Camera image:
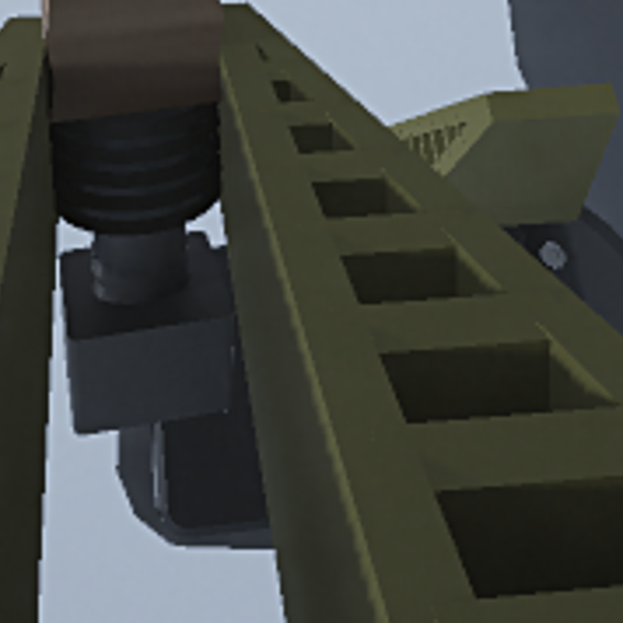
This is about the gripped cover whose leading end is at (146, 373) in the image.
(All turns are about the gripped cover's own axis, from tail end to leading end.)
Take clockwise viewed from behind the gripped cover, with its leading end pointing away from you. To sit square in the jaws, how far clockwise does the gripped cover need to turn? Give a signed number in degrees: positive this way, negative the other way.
6.8
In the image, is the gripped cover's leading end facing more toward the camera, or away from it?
Away
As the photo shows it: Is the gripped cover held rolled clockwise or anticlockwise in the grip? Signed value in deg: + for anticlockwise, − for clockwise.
6.8
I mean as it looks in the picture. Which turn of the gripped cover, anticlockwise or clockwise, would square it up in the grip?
Clockwise
